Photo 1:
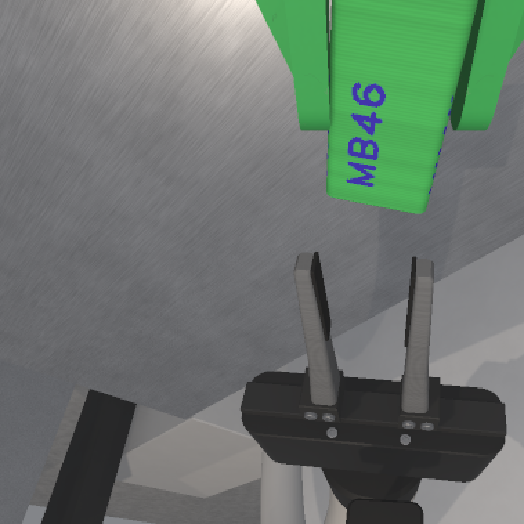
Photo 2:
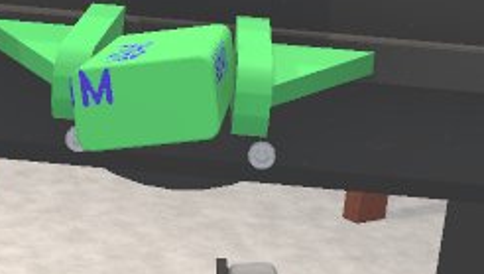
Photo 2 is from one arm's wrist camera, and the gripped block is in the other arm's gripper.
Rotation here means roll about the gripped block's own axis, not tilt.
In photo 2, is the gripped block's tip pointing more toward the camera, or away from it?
toward
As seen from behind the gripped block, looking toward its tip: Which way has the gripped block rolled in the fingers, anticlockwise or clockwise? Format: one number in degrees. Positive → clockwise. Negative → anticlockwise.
12
